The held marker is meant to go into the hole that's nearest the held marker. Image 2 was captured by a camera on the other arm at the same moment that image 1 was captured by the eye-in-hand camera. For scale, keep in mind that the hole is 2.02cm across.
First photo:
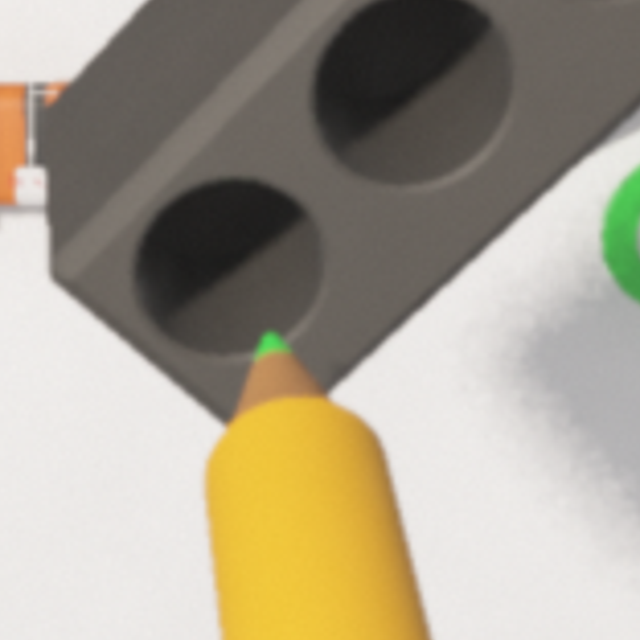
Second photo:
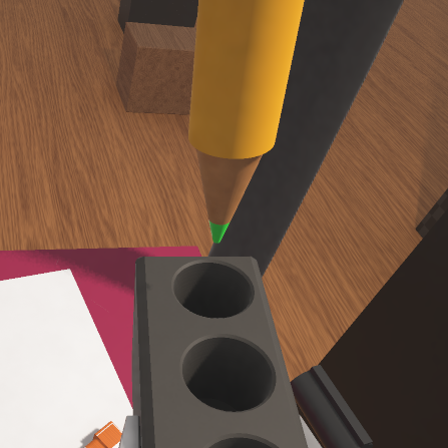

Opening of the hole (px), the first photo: (230, 272)
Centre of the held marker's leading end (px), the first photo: (271, 341)
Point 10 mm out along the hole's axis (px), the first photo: (239, 311)
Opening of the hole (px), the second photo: (212, 287)
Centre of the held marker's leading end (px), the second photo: (216, 240)
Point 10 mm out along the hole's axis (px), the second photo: (218, 258)
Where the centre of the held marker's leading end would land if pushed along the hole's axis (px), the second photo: (206, 292)
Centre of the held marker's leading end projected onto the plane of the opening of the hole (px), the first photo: (254, 271)
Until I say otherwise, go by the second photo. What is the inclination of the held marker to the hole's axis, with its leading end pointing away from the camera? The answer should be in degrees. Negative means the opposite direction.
-2.5
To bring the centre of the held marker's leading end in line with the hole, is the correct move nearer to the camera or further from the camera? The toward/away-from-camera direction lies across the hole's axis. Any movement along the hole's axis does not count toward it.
Further
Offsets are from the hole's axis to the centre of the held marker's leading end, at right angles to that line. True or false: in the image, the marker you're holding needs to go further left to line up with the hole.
False
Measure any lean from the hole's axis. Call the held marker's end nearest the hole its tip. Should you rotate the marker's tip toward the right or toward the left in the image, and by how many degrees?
Toward the left, 2.4°
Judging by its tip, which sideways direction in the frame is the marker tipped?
Right
